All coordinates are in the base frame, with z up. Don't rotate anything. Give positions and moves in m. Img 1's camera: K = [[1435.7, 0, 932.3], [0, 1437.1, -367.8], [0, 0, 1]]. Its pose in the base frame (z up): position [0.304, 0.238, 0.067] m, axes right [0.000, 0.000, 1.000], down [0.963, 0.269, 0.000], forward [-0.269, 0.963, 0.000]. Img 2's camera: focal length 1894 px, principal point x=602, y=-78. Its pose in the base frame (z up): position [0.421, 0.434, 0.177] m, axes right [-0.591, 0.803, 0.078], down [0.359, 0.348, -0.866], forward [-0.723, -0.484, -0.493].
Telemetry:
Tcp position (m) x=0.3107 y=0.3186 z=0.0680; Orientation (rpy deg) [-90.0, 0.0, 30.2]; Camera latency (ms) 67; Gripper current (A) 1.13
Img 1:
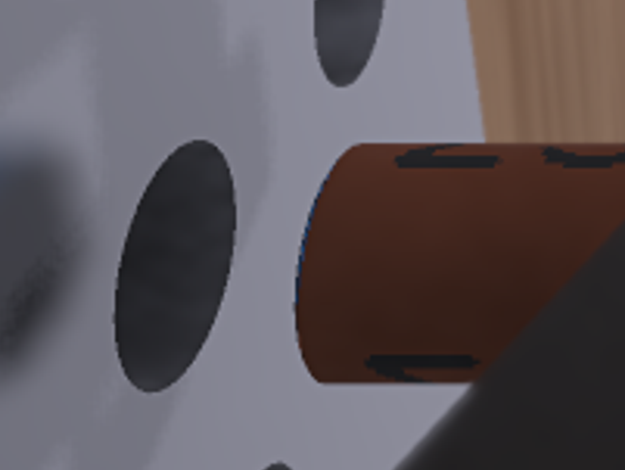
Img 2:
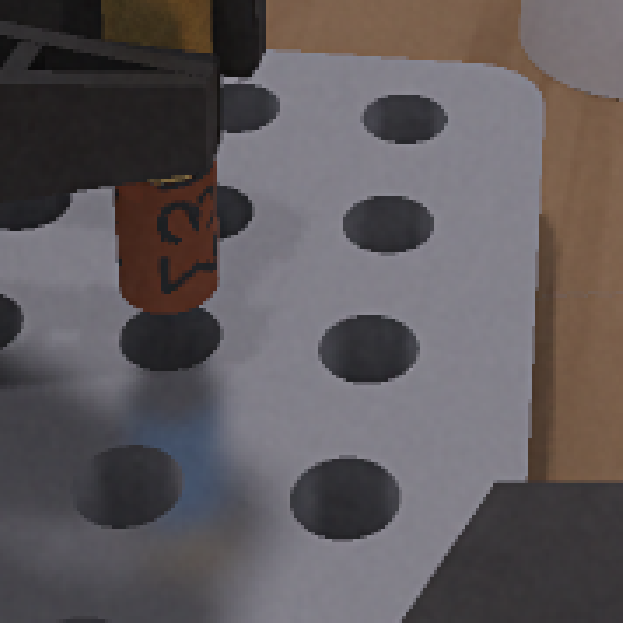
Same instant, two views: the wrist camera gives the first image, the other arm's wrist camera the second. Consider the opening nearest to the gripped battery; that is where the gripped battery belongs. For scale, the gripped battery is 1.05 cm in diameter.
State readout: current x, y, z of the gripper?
x=0.3107 y=0.3186 z=0.0680
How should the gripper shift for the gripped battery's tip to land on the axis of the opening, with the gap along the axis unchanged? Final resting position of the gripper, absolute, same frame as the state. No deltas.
x=0.3108 y=0.3185 z=0.0680
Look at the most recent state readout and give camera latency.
67 ms
